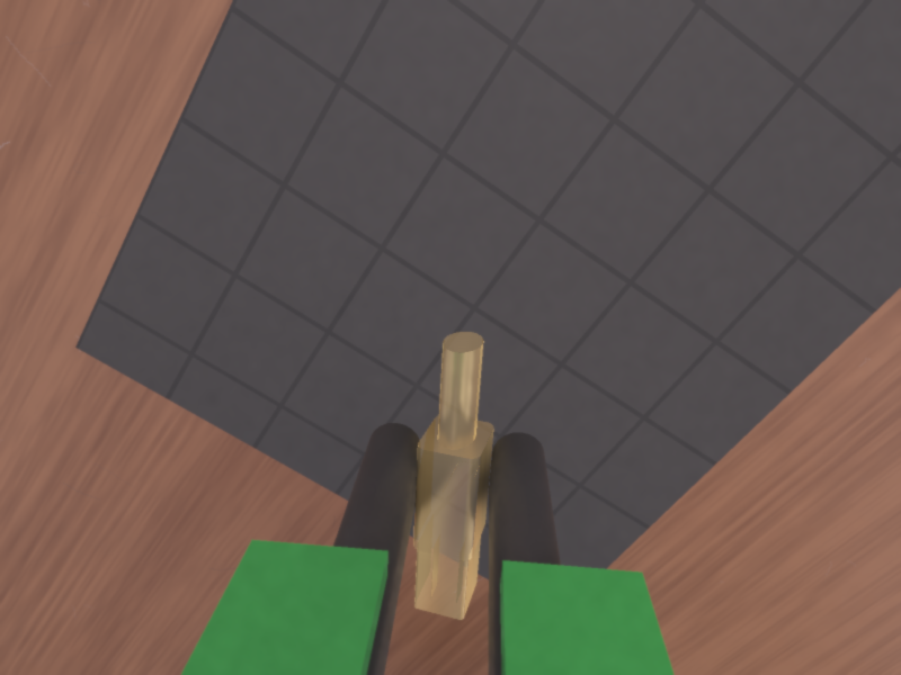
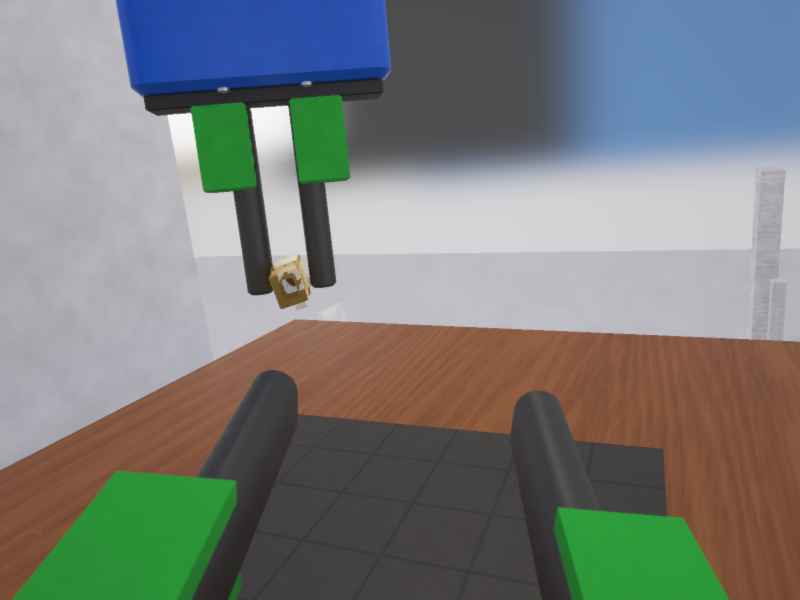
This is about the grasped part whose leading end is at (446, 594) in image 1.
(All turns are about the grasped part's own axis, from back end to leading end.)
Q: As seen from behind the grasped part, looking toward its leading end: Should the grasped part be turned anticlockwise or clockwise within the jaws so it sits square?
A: Anticlockwise
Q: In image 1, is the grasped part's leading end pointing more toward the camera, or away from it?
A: Away
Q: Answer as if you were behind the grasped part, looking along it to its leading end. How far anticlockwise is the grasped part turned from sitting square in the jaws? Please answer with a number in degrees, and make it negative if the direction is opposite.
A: -13
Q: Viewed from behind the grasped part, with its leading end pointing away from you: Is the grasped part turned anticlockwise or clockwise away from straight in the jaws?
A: Clockwise
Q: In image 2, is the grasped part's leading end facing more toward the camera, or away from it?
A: Toward
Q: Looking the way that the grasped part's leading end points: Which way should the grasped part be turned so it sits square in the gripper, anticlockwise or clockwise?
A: Anticlockwise
